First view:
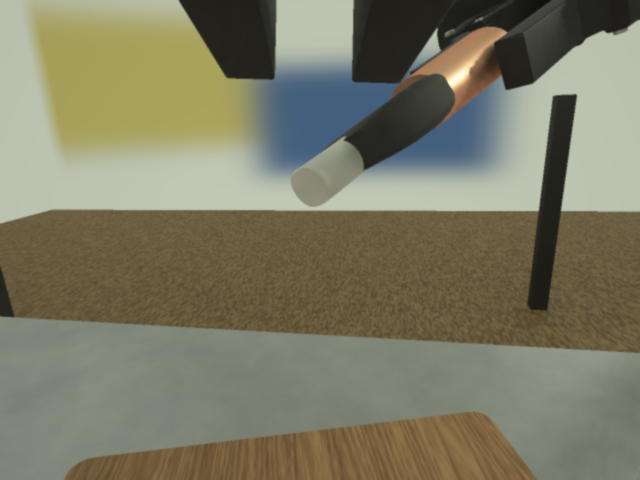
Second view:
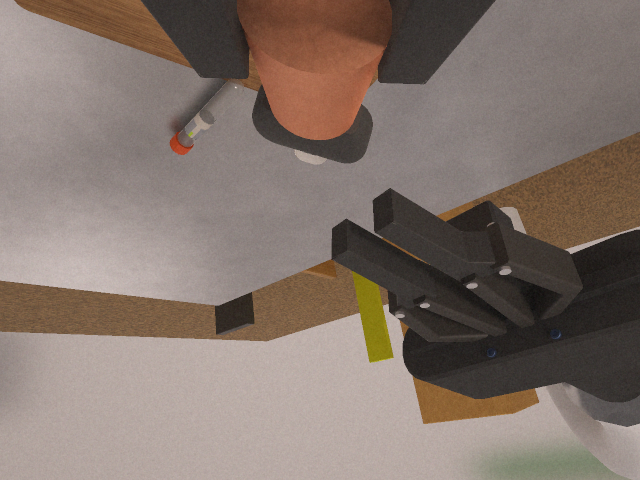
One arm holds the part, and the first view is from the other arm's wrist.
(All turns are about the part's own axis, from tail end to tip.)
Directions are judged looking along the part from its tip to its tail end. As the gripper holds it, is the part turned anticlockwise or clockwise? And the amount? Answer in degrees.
anticlockwise, 15 degrees
